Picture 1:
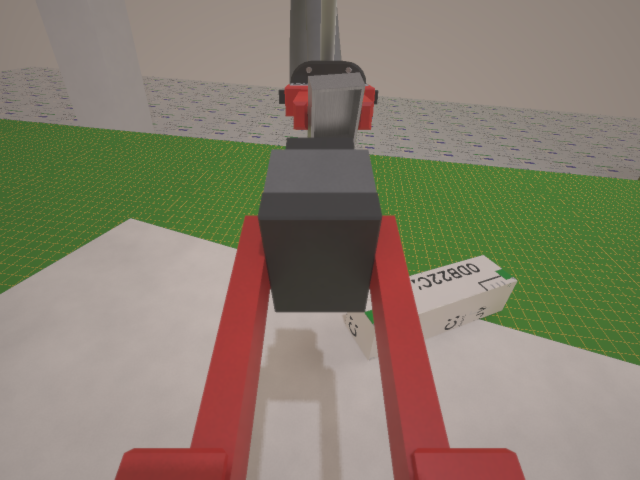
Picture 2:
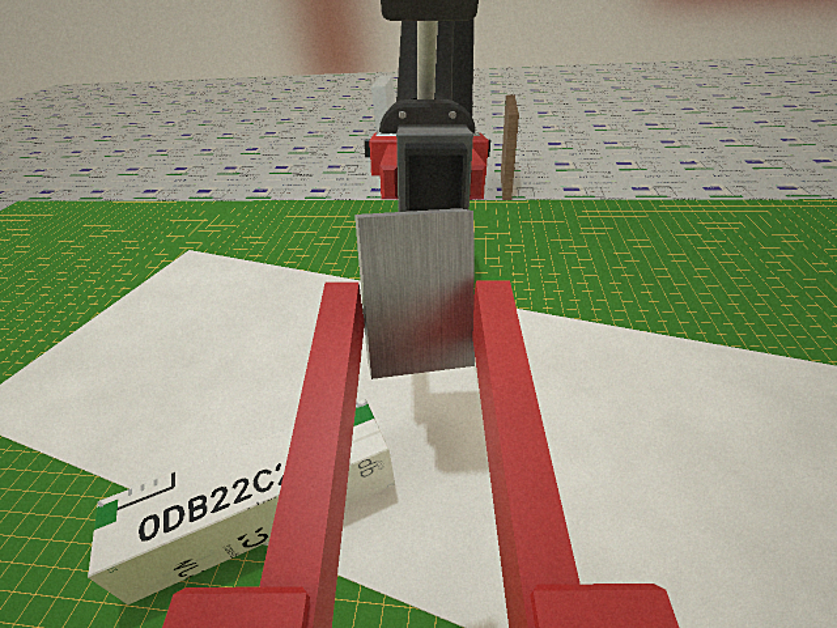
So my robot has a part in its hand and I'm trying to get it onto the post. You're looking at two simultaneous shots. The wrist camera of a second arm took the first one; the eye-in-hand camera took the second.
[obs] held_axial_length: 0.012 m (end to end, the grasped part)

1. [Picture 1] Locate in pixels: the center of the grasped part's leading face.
(335, 121)

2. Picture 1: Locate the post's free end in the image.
(320, 179)

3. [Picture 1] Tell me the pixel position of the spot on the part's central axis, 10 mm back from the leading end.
(332, 110)

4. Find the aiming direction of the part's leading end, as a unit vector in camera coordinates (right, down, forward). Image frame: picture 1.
[0.19, 0.83, -0.52]

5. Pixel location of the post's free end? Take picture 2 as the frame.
(435, 197)

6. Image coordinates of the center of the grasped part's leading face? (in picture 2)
(412, 287)

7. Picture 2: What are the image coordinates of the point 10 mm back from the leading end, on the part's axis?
(419, 295)

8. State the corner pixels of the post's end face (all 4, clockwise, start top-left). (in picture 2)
(404, 148), (467, 148), (462, 240), (406, 241)

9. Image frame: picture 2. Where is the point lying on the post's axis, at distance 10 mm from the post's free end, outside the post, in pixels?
(436, 203)

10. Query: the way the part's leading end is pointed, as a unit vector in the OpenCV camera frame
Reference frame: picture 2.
[-0.20, -0.28, 0.94]

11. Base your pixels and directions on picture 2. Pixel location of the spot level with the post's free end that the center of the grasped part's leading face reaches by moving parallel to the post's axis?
(413, 217)

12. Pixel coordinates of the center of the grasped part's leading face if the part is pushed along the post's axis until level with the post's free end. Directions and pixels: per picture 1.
(341, 195)

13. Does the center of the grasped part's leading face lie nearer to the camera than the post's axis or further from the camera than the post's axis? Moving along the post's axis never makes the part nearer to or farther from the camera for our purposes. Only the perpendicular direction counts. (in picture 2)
further

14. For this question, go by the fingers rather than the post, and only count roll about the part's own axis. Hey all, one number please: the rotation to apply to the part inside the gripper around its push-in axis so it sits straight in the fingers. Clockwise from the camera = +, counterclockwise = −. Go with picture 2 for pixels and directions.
2°

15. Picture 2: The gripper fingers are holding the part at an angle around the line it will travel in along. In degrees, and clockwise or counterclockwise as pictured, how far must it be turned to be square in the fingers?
2 degrees, clockwise

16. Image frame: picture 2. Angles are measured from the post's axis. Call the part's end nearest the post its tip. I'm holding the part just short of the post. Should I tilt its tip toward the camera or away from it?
Toward the camera.

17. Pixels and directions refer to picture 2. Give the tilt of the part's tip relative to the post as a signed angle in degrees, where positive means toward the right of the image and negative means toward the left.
-12°

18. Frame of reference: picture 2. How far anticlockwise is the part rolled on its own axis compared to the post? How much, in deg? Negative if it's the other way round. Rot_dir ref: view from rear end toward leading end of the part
1

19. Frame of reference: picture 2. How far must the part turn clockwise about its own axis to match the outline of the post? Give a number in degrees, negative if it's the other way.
1

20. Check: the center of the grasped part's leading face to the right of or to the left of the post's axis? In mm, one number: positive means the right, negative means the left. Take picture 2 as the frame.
-9.7

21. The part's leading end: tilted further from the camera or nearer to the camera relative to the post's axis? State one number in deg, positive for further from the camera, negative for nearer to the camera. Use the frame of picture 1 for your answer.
13

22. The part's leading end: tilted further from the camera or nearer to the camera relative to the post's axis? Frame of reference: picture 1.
further
